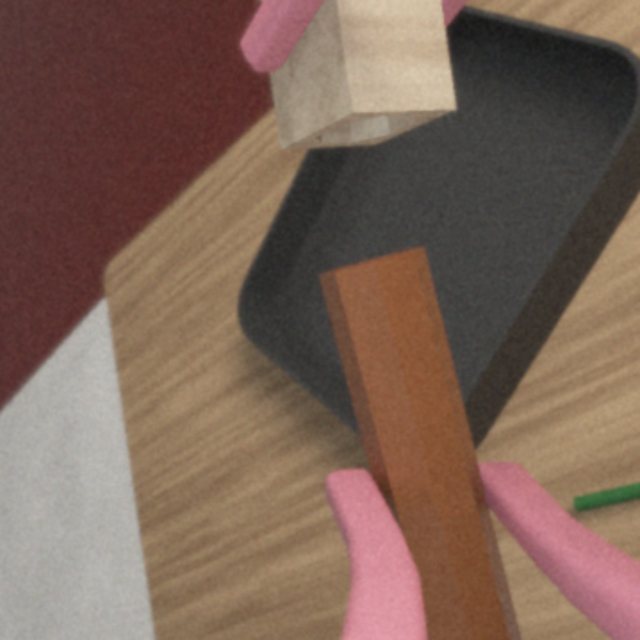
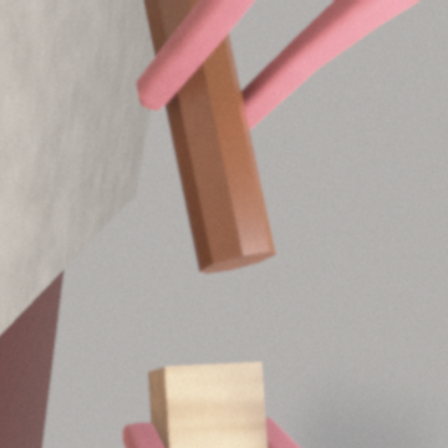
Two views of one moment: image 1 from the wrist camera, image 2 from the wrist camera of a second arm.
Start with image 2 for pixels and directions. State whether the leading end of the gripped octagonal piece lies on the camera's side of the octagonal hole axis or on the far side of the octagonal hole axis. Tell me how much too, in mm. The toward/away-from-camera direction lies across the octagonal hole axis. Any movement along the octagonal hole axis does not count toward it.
3.0 mm to the camera's side

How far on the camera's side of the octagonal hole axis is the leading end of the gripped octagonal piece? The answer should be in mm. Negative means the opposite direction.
3.0

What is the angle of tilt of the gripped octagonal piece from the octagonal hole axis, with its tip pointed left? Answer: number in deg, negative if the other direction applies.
-8

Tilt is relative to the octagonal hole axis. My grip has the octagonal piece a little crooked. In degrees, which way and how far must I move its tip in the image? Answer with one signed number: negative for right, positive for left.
8°

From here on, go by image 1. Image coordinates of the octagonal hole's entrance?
(365, 130)

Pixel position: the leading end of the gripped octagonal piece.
(370, 261)

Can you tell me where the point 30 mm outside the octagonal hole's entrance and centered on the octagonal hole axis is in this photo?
(397, 352)

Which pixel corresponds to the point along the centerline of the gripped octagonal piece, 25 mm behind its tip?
(419, 449)

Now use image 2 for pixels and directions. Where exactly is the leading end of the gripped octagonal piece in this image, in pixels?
(237, 263)

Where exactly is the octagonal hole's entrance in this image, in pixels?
(200, 367)

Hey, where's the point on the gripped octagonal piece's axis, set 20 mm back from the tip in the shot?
(214, 154)

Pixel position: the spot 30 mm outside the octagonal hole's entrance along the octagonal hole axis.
(190, 206)

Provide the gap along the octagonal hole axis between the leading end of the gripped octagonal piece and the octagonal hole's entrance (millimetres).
17.8

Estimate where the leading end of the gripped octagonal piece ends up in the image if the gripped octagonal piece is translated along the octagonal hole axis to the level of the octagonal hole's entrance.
(243, 363)

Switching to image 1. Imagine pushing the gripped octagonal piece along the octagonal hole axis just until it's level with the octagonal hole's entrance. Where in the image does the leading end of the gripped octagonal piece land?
(350, 120)
